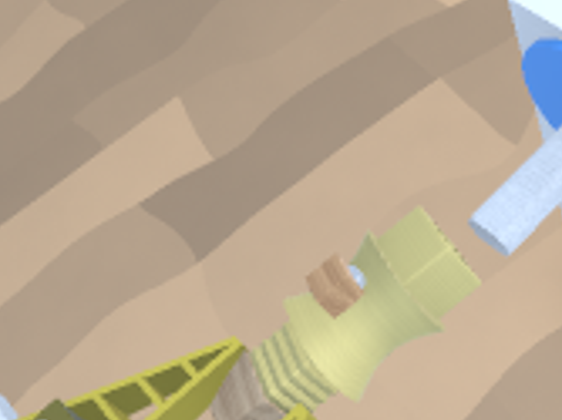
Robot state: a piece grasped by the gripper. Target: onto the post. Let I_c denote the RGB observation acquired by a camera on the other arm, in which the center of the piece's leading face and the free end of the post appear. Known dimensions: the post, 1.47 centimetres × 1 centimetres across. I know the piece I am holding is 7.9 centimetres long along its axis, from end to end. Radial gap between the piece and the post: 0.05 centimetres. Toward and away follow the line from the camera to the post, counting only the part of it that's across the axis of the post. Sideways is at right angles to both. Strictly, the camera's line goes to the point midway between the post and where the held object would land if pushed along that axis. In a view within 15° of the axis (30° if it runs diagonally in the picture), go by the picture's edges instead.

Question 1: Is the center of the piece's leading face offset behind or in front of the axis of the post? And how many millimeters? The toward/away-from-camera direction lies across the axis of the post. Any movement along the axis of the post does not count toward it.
Hard to tell from this view: somewhere between 12.0 mm in front and 3.0 mm behind. A closer look or another angle would help.
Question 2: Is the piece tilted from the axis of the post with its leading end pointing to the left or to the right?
right
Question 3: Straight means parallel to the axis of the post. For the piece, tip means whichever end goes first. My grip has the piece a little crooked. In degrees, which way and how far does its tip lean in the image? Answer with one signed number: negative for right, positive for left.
-6°
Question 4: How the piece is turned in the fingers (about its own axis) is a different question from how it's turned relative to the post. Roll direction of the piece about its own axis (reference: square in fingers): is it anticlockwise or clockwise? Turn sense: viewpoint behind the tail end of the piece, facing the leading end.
anticlockwise
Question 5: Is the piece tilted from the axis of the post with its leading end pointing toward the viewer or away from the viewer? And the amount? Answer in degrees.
15° toward
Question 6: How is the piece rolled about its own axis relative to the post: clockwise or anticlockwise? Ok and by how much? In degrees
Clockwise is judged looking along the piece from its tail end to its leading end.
19° anticlockwise
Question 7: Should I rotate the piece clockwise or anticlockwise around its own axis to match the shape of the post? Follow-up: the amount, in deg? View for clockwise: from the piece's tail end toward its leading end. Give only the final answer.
19° clockwise
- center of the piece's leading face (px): (450, 244)
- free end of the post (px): (488, 237)
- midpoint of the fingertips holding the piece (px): (276, 379)
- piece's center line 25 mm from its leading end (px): (376, 304)
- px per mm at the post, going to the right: 3.9
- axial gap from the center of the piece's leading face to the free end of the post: 8.5 mm
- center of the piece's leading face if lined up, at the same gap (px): (466, 260)
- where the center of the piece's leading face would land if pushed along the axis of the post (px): (472, 221)
